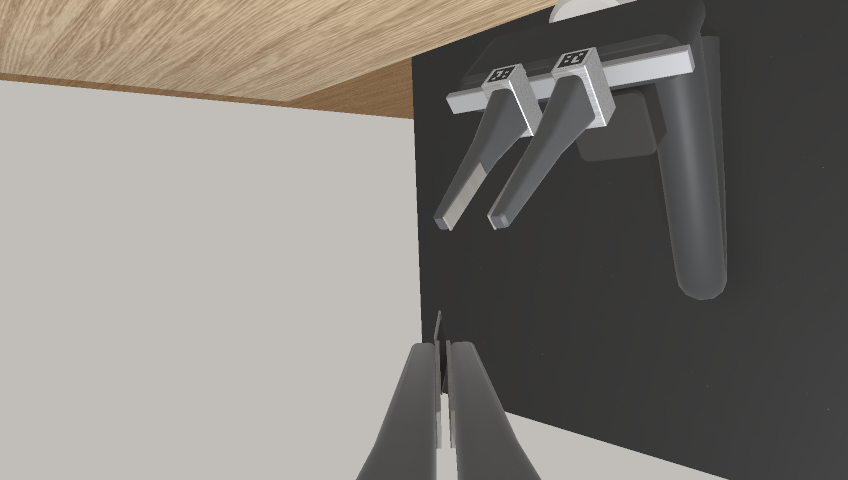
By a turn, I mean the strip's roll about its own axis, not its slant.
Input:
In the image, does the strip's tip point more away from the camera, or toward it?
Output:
away
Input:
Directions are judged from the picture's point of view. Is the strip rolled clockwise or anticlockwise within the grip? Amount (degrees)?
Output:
clockwise, 12°
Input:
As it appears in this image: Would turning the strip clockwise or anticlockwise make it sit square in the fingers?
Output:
anticlockwise
